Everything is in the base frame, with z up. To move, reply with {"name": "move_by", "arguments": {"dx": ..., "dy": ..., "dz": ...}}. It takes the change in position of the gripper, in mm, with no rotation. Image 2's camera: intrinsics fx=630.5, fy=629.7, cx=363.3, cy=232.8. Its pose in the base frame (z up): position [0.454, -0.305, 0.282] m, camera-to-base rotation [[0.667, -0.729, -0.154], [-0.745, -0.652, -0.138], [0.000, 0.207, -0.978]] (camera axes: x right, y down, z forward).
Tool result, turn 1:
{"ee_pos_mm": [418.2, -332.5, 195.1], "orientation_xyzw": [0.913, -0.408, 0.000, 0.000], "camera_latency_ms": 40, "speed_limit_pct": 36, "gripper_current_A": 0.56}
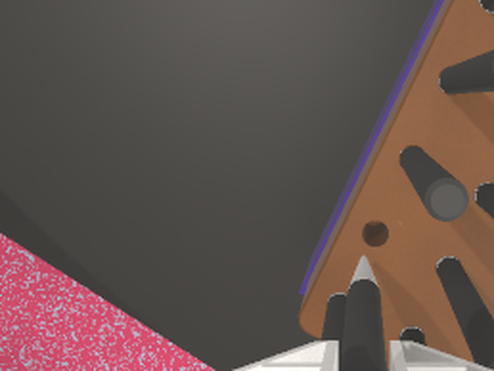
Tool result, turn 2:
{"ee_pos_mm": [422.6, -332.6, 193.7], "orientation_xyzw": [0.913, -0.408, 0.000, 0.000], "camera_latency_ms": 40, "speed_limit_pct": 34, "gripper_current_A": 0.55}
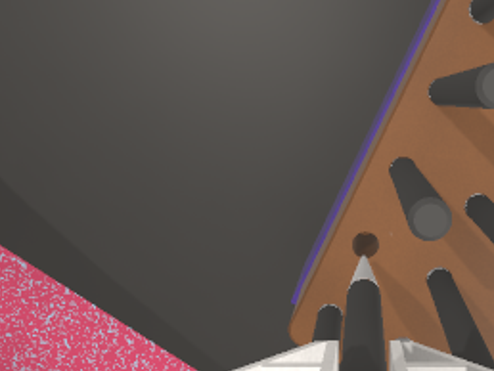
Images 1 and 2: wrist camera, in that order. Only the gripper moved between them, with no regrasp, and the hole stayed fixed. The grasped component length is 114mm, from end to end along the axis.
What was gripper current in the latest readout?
0.55 A
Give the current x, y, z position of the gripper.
[422.6, -332.6, 193.7]
